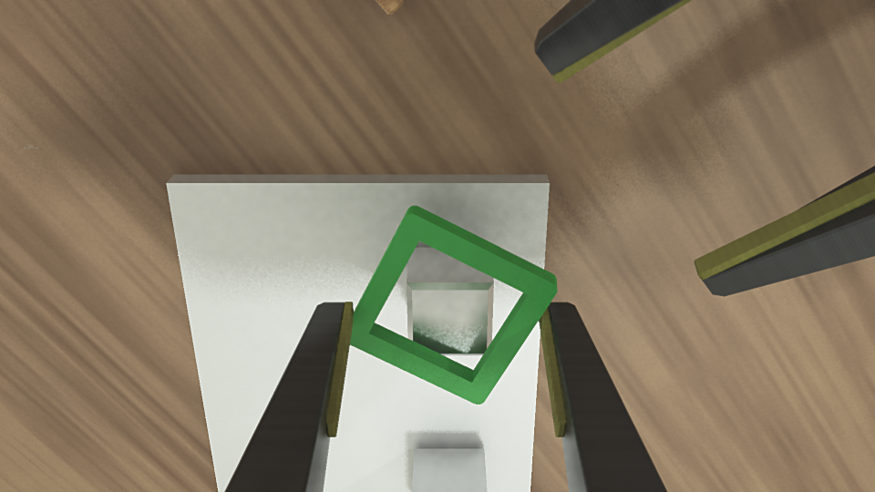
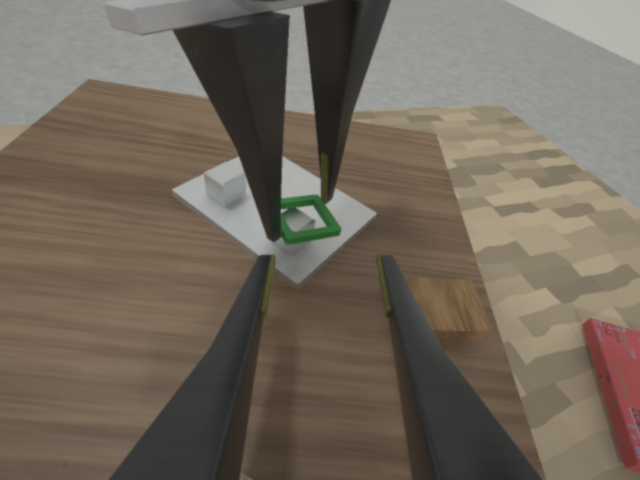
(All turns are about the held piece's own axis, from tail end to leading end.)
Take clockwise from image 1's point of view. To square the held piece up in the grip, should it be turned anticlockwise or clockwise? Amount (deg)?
Anticlockwise, 27 degrees
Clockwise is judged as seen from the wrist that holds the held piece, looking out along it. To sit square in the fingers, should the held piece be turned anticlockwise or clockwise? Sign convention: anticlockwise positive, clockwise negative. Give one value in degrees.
27
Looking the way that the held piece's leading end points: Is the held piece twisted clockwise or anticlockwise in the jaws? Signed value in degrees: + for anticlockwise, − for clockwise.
-27
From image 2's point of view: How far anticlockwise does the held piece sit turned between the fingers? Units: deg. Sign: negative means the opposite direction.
-27
